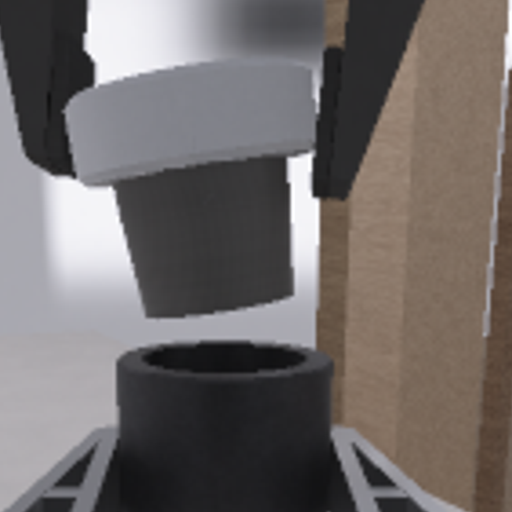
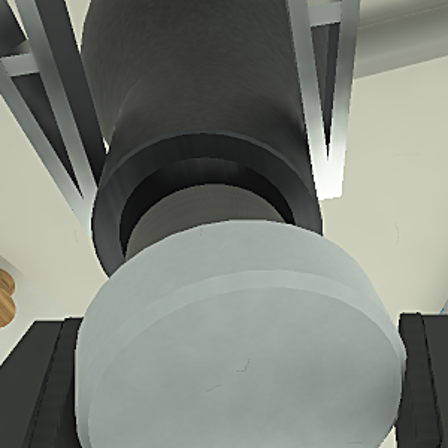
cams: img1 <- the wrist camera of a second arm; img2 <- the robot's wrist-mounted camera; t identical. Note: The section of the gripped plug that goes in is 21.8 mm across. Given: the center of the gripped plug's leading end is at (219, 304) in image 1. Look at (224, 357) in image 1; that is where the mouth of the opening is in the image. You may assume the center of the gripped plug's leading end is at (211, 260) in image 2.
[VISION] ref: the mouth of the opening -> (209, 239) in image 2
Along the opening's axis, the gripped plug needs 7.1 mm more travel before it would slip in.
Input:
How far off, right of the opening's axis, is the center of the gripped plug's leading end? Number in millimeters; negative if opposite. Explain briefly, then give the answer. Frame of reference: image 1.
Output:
Leading end at (219, 304), opening at (224, 357)
Gap along the axis ≈ 7.1 mm
Pushed straight in, it lands at (219, 359)
Its miss has a component of 4.8 px left
Scale that way ≈ 7.55 px/mm
Offset = 4.8 / 7.55 = 0.6 mm
Answer: -0.6
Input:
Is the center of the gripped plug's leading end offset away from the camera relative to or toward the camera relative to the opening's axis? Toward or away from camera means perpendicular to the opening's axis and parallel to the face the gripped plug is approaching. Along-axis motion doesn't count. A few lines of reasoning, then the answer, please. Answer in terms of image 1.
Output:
Image 1: leading end at (219, 304), opening at (224, 357)
Image 2: leading end at (211, 260), opening at (209, 239)
Let g be the gap along the axis, d the offset away from image 1's camera, and s the offset to the right in image 1
s ≈ -0.6 mm
In image 1 it looks 6.7 mm out along the axis: 0.98 g + 0.18 d = 6.7
In image 2 it looks 2.4 mm out along the axis: 0.52 g + 0.83 d + 0.21 s = 2.4
Solving: g = 7.1 mm, d = -1.4 mm
Answer: toward
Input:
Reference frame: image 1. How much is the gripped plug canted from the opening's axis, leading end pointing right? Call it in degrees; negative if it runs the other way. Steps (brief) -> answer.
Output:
Leading end at (219, 304)
20 mm back along its center line: (195, 143)
If it were straight, that would be at (219, 141)
The difference has a component of 24.3 px left
At about 8.08 px/mm, that's 24.3 / 8.08 = 3.0 mm
Its back end leans asin(3.0 / 20) = 9° that way, so its leading end points right
Answer: 9
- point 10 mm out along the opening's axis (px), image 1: (224, 280)
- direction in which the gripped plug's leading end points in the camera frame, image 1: [0.15, 0.96, 0.24]
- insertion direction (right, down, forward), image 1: [0.00, 0.96, 0.27]
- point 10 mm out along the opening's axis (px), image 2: (207, 284)
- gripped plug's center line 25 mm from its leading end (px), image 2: (248, 404)
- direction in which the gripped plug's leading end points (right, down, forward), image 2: [-0.24, -0.62, 0.75]
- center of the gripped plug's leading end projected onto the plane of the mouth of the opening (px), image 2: (211, 229)
